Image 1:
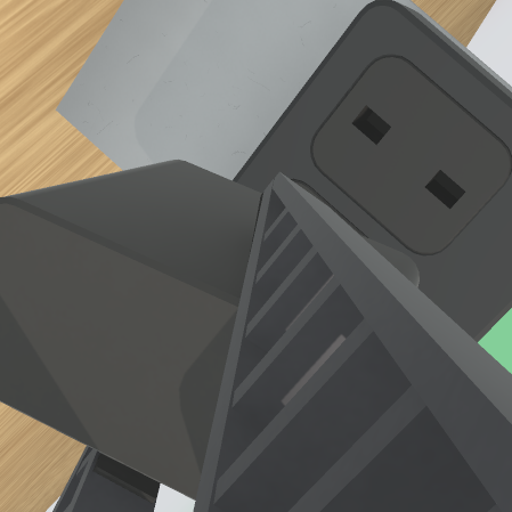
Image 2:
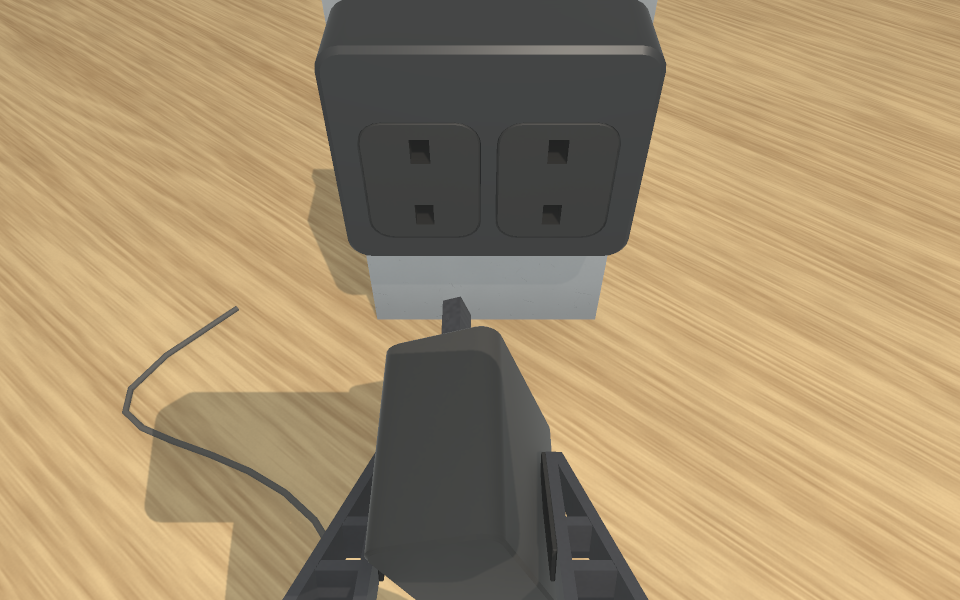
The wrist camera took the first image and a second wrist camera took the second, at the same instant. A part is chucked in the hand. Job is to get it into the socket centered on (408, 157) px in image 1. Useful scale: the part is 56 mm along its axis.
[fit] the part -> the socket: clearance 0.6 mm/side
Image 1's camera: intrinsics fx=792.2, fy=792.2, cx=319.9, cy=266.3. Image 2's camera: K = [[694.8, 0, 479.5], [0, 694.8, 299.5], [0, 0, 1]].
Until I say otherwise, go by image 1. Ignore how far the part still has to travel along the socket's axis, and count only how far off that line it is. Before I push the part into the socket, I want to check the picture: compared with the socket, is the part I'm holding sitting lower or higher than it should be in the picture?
lower

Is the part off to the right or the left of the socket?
It's off to the left.

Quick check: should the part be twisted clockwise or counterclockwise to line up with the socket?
clockwise

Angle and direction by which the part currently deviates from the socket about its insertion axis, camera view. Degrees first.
19° counterclockwise

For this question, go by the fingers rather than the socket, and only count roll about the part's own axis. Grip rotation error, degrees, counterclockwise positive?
+19°

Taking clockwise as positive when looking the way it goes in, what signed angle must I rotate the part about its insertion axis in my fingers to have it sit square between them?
19°

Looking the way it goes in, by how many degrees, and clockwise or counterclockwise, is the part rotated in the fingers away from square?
It's rotated 19° counterclockwise away from square.
